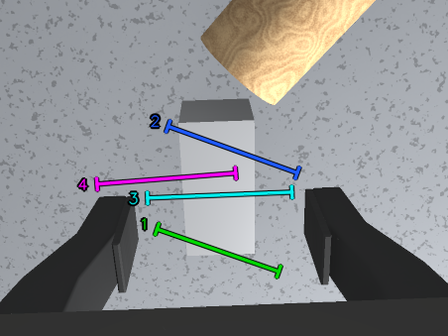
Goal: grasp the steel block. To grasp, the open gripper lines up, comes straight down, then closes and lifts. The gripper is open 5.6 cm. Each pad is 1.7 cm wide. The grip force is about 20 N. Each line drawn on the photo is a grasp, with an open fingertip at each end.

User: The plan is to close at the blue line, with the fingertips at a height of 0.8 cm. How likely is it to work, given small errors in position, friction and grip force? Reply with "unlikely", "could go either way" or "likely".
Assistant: likely
